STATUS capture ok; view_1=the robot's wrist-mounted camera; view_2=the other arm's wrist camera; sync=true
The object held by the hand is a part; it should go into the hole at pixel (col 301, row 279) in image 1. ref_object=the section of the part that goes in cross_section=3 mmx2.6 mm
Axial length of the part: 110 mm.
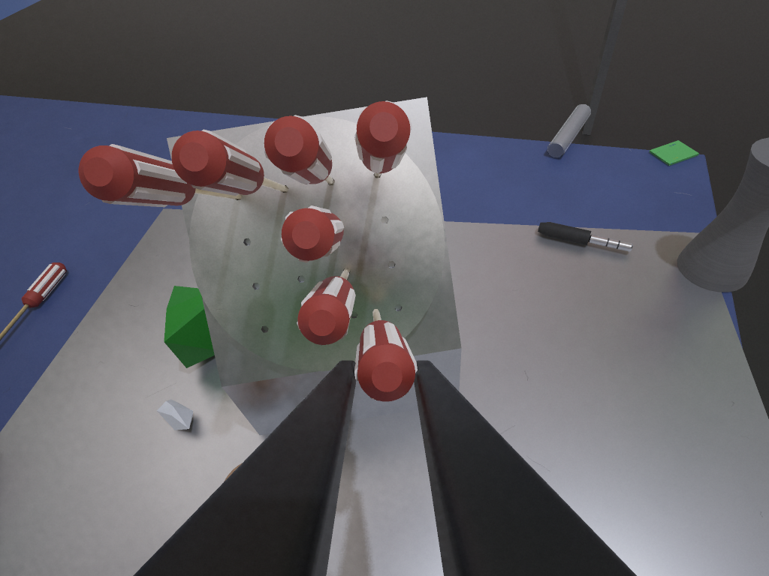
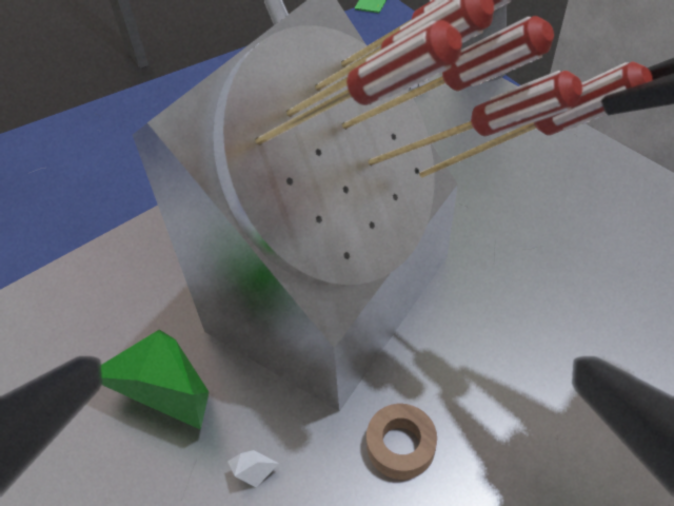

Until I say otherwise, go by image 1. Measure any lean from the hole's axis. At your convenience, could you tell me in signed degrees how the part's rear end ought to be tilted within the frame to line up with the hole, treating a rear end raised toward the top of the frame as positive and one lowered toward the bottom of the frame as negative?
-5°

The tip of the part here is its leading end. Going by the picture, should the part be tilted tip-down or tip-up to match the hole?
tip-up

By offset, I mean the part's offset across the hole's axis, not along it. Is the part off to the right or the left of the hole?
It's off to the right.

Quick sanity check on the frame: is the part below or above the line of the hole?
Below

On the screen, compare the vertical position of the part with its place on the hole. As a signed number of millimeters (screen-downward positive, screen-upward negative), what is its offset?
+14 mm
